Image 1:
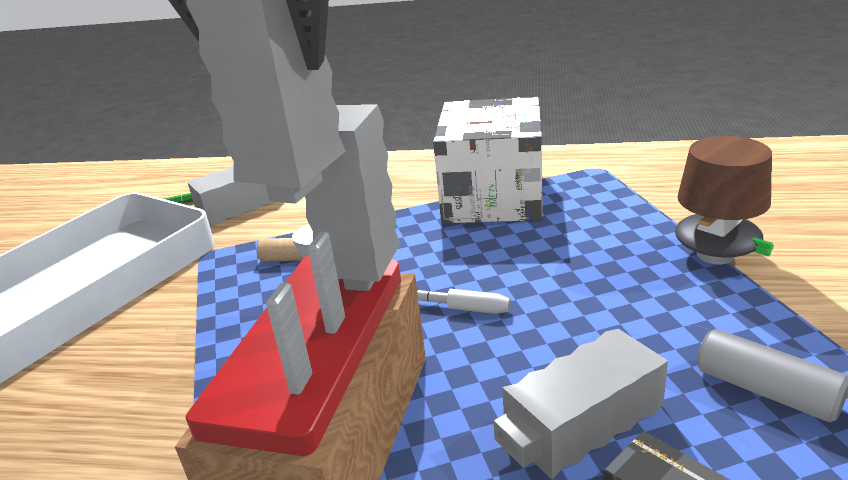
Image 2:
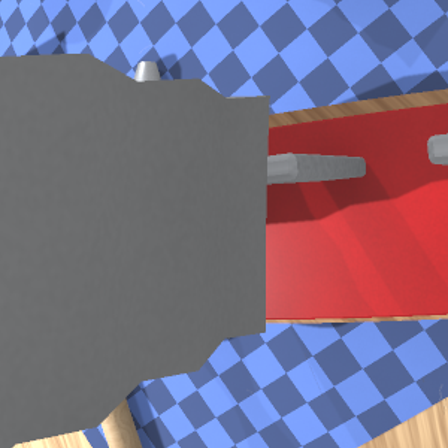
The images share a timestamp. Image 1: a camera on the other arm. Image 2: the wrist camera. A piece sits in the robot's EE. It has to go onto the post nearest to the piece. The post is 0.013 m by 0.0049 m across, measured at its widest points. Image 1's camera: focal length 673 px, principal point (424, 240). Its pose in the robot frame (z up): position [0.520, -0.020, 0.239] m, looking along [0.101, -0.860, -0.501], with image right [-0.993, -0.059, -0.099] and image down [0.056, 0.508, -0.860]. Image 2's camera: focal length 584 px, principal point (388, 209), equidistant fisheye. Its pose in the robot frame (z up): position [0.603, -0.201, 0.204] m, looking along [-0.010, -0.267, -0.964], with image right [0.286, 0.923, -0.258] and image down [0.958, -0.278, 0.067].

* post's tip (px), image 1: (317, 238)
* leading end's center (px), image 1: (296, 190)
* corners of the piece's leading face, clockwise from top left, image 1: (268, 201), (297, 178), (323, 180), (296, 204)
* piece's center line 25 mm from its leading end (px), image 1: (283, 129)
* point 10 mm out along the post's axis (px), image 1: (313, 216)
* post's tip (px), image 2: (261, 169)
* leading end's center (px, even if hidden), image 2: (200, 204)
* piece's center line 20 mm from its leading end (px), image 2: (111, 214)
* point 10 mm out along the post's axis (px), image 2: (234, 170)
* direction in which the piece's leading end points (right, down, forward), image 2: [0.26, -0.07, 0.96]
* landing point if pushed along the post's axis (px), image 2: (263, 197)
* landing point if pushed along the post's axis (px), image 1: (306, 237)

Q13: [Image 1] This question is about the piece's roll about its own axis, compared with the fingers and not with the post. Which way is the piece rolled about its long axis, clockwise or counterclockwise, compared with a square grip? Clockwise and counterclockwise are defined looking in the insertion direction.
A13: clockwise

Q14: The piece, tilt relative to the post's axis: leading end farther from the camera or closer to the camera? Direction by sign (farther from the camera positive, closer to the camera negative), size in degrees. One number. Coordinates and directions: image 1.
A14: 0

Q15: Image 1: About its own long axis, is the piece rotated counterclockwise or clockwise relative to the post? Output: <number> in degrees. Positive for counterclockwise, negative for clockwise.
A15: -8

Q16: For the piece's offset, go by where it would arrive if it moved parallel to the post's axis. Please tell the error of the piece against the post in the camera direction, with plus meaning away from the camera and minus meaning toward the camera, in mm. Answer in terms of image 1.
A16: +2.6 mm

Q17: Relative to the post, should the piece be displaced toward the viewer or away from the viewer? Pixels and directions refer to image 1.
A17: Toward the viewer
